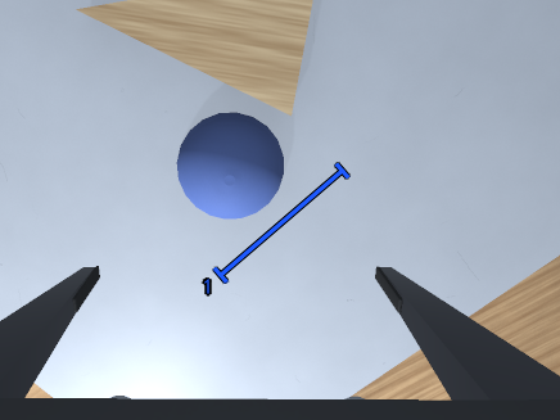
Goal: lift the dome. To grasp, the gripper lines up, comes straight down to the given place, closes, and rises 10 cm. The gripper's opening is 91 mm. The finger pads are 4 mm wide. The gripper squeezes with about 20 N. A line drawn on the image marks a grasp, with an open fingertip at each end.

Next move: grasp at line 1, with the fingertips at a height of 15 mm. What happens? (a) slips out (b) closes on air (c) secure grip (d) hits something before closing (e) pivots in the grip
b
